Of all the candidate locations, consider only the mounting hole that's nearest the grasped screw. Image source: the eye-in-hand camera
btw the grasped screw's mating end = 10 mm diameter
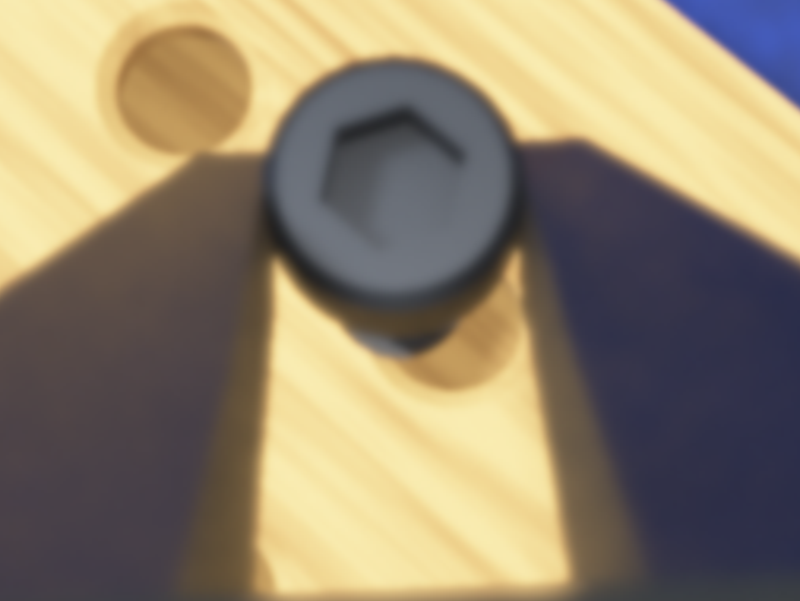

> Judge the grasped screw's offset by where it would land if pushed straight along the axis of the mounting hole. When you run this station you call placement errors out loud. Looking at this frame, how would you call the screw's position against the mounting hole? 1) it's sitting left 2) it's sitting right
1
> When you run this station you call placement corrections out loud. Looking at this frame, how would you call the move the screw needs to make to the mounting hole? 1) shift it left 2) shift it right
2
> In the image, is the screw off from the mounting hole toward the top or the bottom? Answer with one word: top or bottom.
bottom
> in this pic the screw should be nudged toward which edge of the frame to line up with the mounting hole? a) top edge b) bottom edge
a
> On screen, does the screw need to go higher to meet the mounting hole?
Yes
